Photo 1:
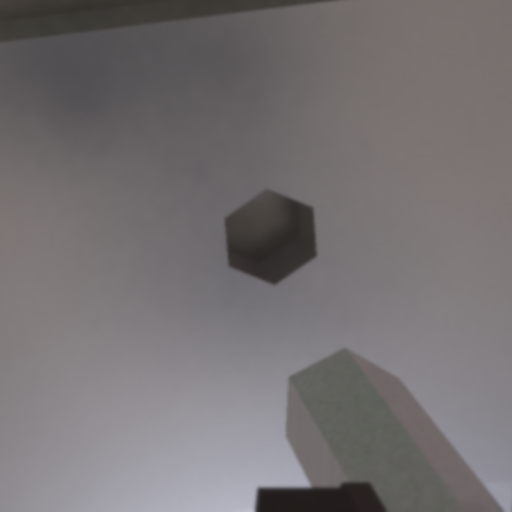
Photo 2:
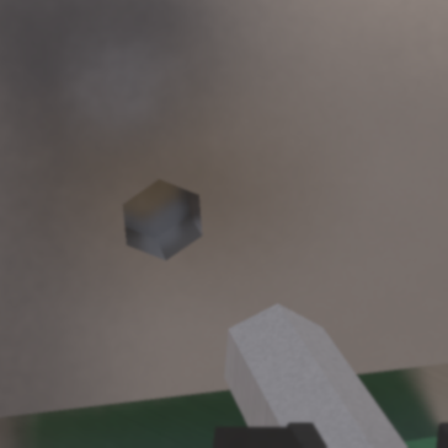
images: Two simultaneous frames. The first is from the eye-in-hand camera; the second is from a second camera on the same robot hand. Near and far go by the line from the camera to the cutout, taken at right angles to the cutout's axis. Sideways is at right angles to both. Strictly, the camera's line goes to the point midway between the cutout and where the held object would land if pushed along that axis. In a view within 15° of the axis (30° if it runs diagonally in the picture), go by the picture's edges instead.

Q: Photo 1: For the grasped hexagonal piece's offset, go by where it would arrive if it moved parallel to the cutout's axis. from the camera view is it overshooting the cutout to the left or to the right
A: to the left
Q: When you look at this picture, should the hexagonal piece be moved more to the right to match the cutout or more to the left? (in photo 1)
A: right
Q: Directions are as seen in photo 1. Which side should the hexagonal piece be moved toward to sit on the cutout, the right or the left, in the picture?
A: right
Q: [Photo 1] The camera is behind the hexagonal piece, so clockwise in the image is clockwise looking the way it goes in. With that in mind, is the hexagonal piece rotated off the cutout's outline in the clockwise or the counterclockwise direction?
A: It's rotated off in the clockwise direction.
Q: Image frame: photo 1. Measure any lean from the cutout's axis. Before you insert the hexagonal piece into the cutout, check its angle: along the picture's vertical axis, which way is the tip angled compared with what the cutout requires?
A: Down
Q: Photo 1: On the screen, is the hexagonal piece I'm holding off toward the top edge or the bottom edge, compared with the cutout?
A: bottom
